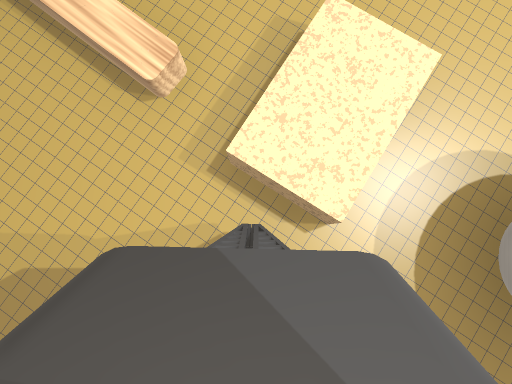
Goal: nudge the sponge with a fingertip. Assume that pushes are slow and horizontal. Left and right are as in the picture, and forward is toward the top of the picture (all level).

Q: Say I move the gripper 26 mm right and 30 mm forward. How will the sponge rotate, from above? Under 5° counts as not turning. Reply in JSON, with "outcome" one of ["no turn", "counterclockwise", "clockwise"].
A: {"outcome": "no turn"}

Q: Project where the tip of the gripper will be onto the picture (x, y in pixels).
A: (301, 180)
